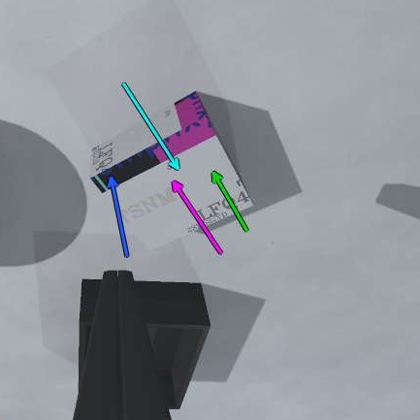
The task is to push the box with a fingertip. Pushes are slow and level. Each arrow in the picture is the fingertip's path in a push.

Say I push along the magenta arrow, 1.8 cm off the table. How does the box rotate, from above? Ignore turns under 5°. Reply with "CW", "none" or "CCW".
none
